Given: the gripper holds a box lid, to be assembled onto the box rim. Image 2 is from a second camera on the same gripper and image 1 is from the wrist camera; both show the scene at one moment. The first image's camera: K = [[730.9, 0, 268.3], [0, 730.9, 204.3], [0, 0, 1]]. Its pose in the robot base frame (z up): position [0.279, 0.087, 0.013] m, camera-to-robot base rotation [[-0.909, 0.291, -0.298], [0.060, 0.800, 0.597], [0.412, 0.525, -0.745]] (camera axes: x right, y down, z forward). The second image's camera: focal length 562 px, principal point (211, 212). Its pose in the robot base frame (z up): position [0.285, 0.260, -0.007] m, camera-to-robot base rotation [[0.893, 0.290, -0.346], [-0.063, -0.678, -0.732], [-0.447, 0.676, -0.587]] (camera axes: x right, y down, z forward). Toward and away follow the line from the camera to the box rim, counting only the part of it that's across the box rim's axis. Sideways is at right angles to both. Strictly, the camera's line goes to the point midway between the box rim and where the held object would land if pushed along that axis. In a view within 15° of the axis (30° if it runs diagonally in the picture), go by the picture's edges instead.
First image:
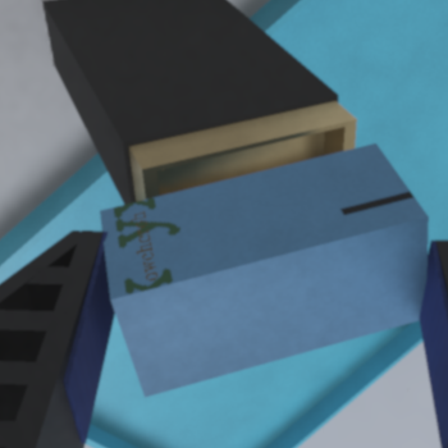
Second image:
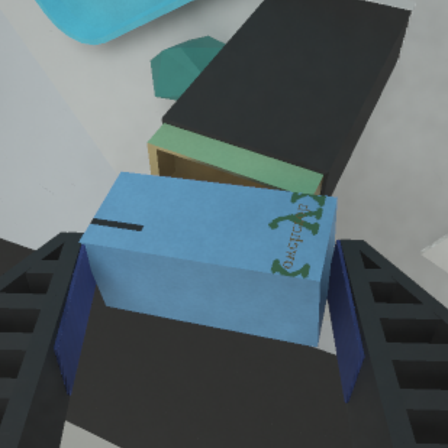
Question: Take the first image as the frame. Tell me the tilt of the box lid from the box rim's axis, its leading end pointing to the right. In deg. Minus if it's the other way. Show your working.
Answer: Leading end at (249, 225)
20 mm back along its center line: (279, 302)
If it were straight, that would be at (300, 295)
The difference has a component of 20.7 px to the left
At about 6.45 px/mm, that's 20.7 / 6.45 = 3.2 mm
Its back end leans asin(3.2 / 20) = 9° that way, so its leading end points to the right
So: 9
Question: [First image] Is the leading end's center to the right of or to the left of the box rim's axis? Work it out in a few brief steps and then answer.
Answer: Leading end at (249, 225), box rim at (255, 181)
Gap along the axis ≈ 8.9 mm
Pushed straight on, it lands at (230, 199)
Its miss has a component of 31.1 px to the left
Scale that way ≈ 5.4 px/mm
Offset = 31.1 / 5.4 = 5.8 mm
So: left
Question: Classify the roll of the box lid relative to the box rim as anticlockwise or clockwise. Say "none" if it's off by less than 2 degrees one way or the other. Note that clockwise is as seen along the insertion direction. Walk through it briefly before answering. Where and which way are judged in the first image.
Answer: Across its leading end, its midline runs from (115, 259) to (376, 193)
Matched to the box rim, that would run from (112, 246) to (376, 205)
So it's rolled about 7° anticlockwise
So: anticlockwise
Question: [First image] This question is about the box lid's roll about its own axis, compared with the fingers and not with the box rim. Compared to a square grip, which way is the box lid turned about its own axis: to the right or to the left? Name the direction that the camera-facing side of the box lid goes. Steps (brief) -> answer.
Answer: Across its leading end, its midline runs from (115, 259) to (376, 193)
Square in the fingers, that would run from (112, 245) to (376, 207)
So it's rolled about 8° to the left
So: left
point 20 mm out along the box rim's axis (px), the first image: (304, 241)
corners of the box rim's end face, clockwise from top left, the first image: (141, 169), (356, 119), (351, 190), (151, 244)
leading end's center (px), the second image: (228, 218)
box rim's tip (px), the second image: (224, 193)
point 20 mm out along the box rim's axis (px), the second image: (185, 252)
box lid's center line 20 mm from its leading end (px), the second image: (201, 288)
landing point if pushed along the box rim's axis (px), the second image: (244, 192)
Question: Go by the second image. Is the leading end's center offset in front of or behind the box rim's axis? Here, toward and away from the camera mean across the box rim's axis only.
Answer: in front
